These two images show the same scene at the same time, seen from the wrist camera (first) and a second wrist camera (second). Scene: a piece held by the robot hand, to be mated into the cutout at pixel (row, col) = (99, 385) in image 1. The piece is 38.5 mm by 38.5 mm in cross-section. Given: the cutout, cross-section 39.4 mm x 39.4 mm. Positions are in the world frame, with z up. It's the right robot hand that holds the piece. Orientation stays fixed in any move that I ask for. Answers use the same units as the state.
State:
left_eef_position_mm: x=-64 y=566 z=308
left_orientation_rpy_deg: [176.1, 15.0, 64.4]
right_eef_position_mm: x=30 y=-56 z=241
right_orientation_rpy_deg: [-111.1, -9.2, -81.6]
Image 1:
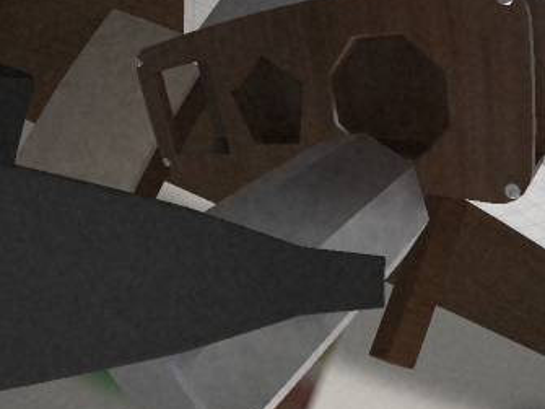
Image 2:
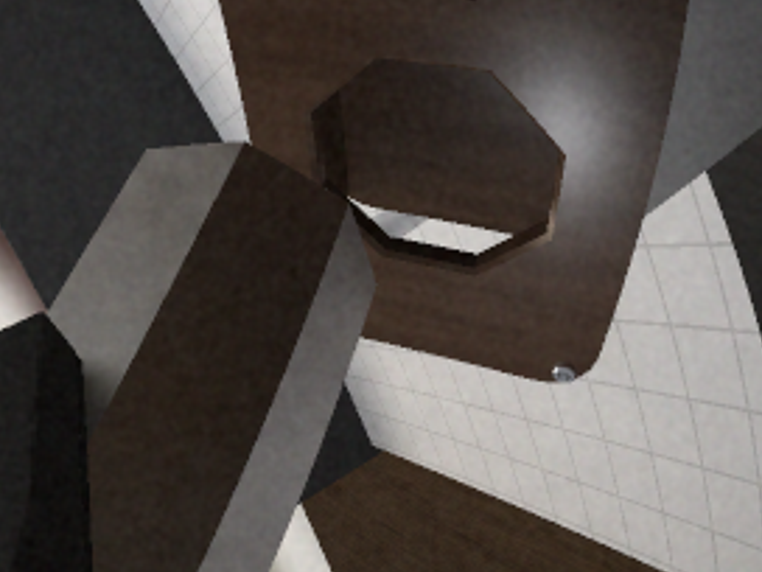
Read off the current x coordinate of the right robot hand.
30 mm

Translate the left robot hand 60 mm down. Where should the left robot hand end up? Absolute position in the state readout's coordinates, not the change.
x=-64 y=566 z=248
